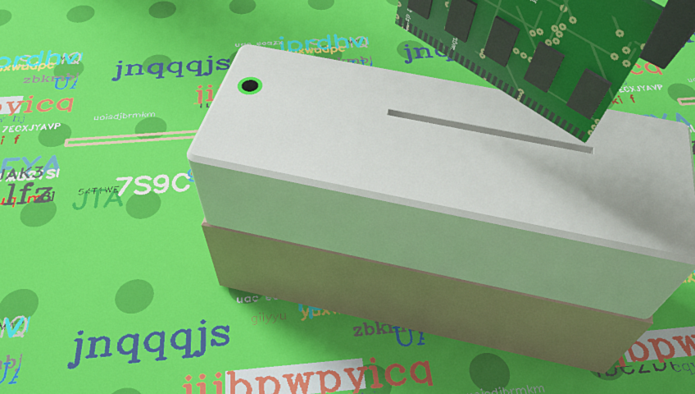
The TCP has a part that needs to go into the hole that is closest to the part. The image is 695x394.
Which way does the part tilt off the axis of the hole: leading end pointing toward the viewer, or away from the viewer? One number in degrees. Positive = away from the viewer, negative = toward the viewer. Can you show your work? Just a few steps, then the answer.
If it were straight, the part would be seen about 48° from end-on
It's seen about 45° from end-on
Its back end leans 48 - 45 = 3° toward the viewer, so its leading end points away from the viewer
Final answer: 3

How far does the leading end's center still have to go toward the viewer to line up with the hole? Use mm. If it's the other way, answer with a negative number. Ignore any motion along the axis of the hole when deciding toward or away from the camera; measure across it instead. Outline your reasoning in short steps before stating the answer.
Leading end at [485, 79], hole at [488, 130]
Gap along the axis ≈ 28.9 mm
Pushed straight in, it lands at [469, 141]
Its miss has a component of 15.0 px toward the viewer
Scale that way ≈ 2.15 px/mm
Offset = 15.0 / 2.15 = 7.0 mm
Final answer: -7.0

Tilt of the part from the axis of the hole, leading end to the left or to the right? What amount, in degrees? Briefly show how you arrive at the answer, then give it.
Leading end at [485, 79]
20 mm back along its center line: [503, 29]
If it were straight, that would be at [500, 26]
The difference has a component of 4.0 px to the right
At about 3.64 px/mm, that's 4.0 / 3.64 = 1.1 mm
Its back end leans asin(1.1 / 20) = 3° that way, so its leading end points to the left
Final answer: Left, 3°

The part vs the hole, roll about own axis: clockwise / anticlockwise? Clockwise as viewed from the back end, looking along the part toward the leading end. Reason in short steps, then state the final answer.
Across its leading end, its midline runs from [399, 24] to [582, 139]
Matched to the hole, that would run from [378, 55] to [596, 103]
So it's rolled about 27° clockwise
Final answer: Clockwise

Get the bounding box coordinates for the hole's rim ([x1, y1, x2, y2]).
[387, 109, 592, 153]

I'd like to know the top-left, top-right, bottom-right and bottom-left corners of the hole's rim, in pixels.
[389, 109], [592, 147], [592, 153], [387, 114]

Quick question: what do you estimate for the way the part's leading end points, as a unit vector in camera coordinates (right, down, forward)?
[-0.05, 0.53, 0.85]

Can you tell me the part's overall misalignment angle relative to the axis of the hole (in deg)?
4°
